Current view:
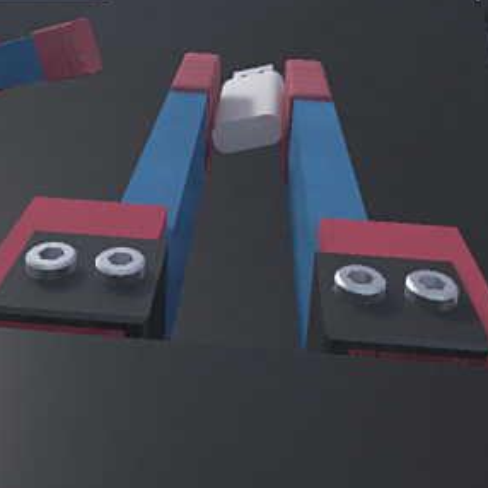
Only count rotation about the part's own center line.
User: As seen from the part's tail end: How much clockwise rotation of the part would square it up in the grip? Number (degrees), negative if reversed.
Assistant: 17

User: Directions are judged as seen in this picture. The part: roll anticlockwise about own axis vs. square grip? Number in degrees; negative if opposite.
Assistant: 17

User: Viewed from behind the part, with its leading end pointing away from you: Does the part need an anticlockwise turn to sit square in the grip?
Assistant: No
